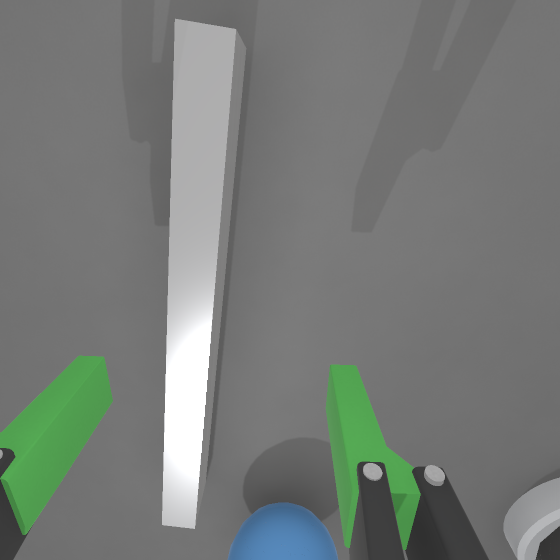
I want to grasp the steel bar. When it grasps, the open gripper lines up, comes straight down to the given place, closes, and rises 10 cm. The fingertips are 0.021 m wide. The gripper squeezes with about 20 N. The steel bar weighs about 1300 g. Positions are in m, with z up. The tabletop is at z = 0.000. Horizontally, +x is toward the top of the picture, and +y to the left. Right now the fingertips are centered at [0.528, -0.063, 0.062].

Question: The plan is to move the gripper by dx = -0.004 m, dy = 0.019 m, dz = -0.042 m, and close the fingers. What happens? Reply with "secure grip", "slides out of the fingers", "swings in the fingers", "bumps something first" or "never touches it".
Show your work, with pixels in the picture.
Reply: Open fingertips: [111, 329] and [279, 335]
Their height above the table: 0.020 m
Way in: clear.
The fingers overlap it by 0.012 m from their tips.
Width at the pads: 0.022 m
Once gripped, the pads press on it about 5° from head-on.
Weight: about 1300 g
Center of mass: [195, 333], 0.003 m horizontally from the middle of where it's gripped
The pads can hold that.
Answer: secure grip
